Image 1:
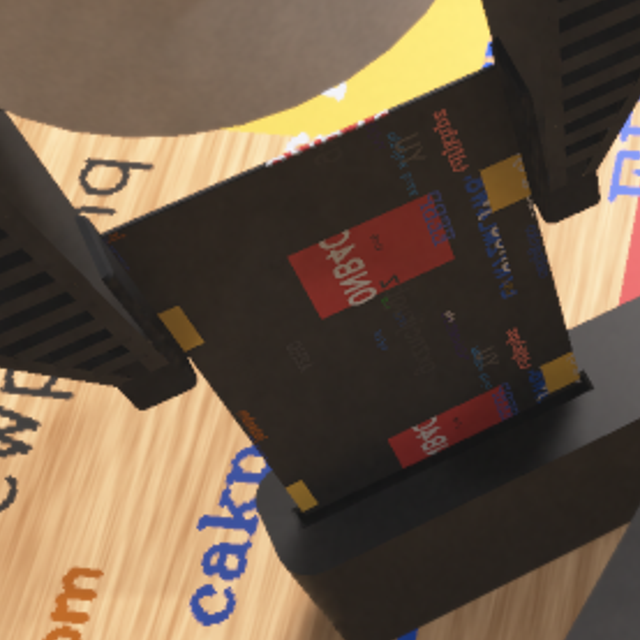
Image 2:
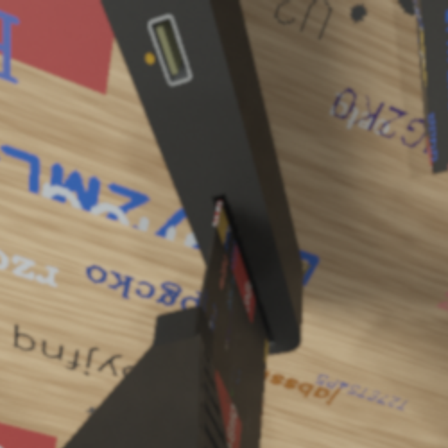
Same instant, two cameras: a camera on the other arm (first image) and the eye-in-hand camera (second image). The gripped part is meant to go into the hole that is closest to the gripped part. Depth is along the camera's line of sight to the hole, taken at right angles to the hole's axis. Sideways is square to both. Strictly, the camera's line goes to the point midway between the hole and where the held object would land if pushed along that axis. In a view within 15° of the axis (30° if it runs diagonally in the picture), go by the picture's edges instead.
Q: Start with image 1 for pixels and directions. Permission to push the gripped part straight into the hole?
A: Yes. It's lined up and straight, so guide it straight in.
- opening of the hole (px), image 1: (445, 448)
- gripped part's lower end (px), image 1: (445, 446)
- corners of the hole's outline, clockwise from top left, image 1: (294, 511), (582, 373), (590, 387), (301, 526)
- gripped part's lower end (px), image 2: (246, 279)
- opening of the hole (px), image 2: (247, 279)
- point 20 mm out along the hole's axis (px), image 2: (241, 322)
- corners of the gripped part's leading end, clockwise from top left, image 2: (219, 205), (222, 205), (267, 338), (265, 338)
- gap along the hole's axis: 0.2 mm
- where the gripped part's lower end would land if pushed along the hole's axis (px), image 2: (246, 278)
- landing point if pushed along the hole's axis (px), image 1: (445, 447)

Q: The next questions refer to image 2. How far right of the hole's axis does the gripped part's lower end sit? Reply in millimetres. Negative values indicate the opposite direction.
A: -0.3
